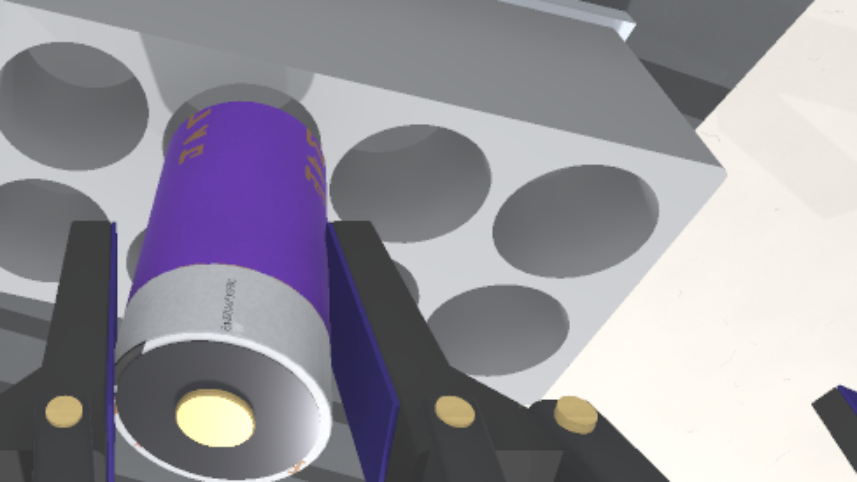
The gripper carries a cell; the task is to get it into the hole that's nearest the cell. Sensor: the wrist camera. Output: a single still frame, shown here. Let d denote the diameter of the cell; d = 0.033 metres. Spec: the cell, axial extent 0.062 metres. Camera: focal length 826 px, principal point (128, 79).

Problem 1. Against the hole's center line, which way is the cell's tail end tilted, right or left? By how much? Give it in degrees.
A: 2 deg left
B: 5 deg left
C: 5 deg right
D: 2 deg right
B
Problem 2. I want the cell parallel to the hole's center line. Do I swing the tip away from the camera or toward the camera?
toward
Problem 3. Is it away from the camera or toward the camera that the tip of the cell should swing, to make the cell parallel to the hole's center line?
toward
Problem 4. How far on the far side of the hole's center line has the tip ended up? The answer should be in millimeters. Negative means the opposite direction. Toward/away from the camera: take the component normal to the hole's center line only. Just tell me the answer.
-6
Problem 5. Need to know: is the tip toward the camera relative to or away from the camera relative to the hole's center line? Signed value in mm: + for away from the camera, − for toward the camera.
-6
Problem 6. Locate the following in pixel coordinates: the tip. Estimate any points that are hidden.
(244, 168)
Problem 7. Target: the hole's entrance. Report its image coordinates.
(240, 148)
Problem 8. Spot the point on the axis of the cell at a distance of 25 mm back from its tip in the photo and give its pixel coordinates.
(234, 248)
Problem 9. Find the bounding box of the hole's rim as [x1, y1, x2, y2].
[162, 84, 321, 207]
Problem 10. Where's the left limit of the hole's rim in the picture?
(162, 150)
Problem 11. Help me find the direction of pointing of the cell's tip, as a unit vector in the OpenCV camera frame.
[0.19, -0.50, 0.85]
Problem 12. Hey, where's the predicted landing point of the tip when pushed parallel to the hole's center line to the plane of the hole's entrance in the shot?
(242, 128)
